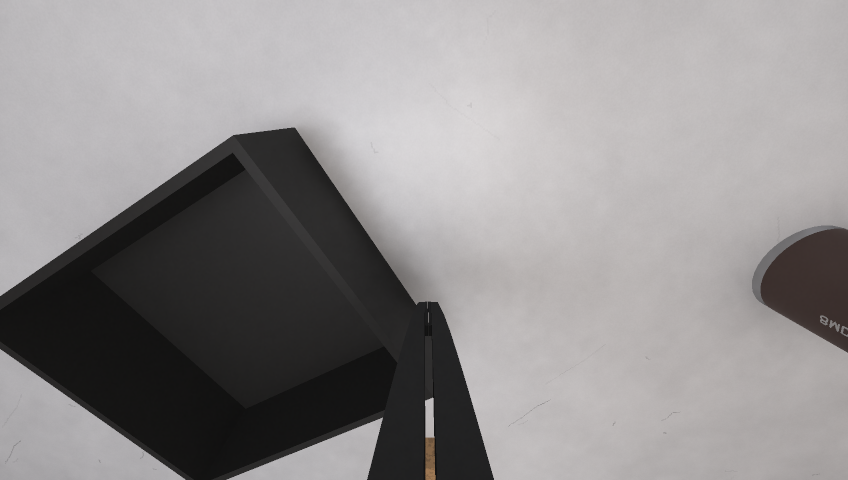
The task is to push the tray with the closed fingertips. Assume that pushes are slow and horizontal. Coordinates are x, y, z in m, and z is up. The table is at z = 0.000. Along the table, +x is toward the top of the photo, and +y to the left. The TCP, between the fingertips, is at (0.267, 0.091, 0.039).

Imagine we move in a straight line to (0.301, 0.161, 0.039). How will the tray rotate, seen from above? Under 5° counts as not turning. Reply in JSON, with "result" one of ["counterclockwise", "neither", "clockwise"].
{"result": "counterclockwise"}
